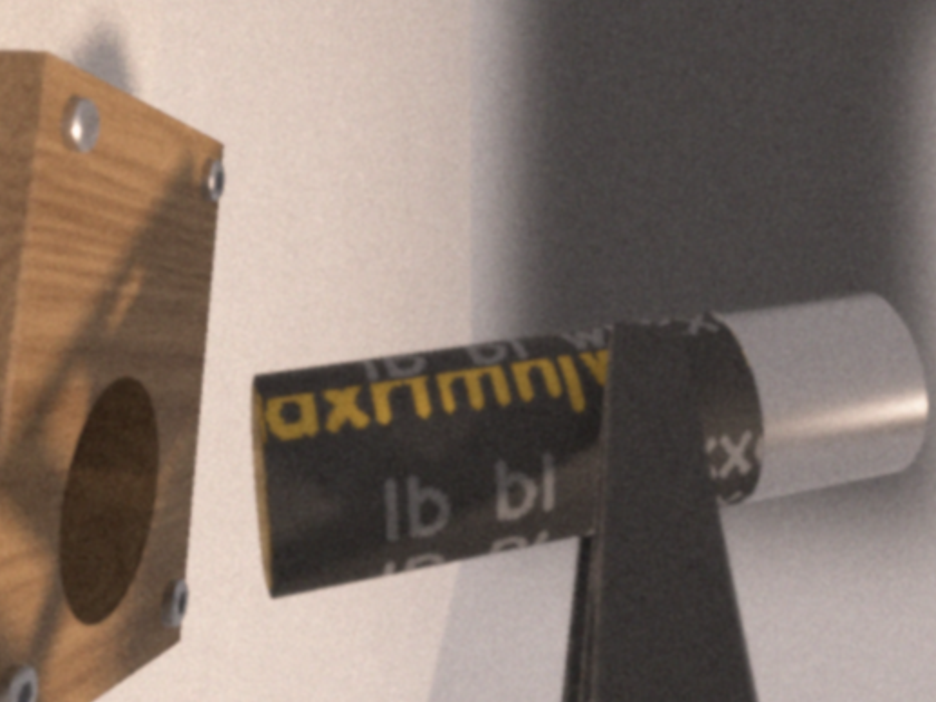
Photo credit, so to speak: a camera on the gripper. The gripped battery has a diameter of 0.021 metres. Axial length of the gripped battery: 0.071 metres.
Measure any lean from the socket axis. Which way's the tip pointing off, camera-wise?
Toward the camera.
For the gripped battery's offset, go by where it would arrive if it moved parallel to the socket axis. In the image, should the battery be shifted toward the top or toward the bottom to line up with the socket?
Toward the bottom
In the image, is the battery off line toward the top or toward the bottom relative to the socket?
Toward the top
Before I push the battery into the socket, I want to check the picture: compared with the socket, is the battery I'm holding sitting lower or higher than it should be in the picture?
higher
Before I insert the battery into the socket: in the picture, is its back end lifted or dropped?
Lifted
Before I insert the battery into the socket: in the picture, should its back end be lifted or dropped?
Dropped
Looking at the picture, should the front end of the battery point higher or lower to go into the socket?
higher
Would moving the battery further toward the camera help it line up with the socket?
No
